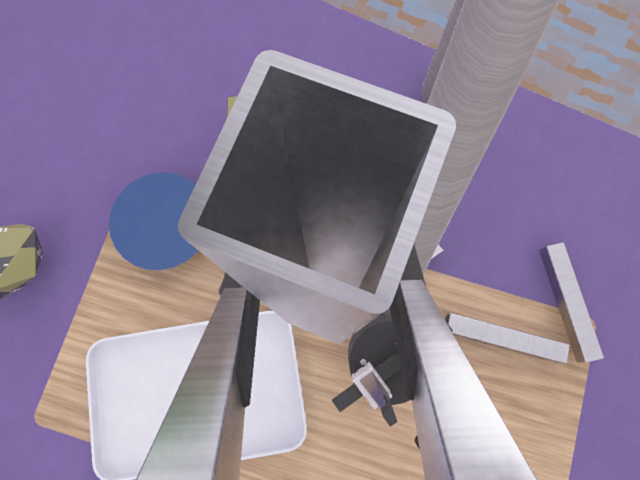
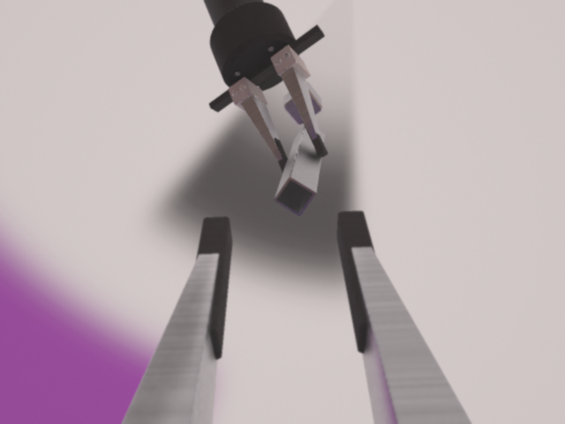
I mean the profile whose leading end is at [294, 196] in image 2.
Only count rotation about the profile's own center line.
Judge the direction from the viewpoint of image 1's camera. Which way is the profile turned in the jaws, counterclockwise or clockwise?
clockwise

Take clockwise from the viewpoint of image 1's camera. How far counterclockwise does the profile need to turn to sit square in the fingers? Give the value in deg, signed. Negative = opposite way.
24

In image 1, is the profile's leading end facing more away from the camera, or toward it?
away

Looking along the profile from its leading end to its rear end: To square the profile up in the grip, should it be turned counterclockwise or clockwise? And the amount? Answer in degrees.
clockwise, 24°
